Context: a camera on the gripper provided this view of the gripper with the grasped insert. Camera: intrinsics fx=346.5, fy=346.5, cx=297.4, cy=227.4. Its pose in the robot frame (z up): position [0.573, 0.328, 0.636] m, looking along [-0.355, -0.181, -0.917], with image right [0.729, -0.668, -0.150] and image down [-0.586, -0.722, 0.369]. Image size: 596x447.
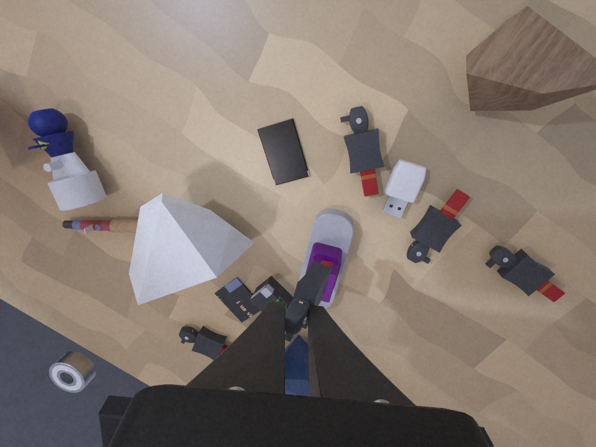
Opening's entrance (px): (319, 286)
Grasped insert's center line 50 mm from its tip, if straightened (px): (315, 329)
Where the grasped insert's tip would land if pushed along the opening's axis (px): (327, 255)
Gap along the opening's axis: 14.4 mm
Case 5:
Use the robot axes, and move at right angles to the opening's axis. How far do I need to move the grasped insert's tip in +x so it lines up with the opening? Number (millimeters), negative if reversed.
-16.5
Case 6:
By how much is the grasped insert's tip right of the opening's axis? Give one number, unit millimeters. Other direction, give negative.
1.3
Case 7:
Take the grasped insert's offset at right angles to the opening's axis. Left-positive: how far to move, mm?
1.3 mm
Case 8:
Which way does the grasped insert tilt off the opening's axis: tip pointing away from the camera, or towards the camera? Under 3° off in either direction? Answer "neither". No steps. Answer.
neither
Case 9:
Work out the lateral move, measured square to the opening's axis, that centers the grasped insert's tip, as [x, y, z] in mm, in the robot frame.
[-16.5, -12.4, 0.0]
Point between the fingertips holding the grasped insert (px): (296, 307)
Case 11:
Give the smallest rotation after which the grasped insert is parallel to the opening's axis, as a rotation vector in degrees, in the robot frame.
[8, 7, 0]
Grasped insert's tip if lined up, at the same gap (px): (317, 300)
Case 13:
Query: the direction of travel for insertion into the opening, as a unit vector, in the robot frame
[0.00, 0.00, -1.00]
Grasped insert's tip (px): (325, 267)
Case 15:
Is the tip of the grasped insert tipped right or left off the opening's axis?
Right
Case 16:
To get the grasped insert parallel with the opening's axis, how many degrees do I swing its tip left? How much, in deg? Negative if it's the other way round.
11
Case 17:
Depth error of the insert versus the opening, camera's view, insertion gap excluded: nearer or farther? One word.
nearer
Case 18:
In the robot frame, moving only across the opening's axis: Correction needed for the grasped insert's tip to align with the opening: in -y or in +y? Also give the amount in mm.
-y, 12.4 mm
